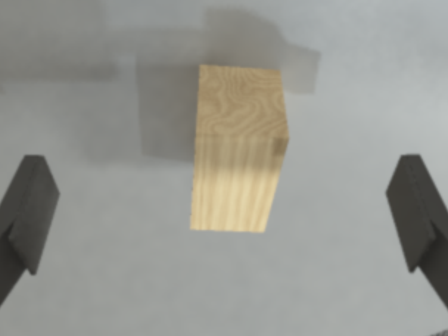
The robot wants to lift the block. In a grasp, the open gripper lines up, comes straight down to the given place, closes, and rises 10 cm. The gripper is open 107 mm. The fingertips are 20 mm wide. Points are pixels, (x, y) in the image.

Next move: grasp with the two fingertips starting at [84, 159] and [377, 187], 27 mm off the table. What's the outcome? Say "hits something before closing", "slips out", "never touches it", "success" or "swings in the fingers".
success
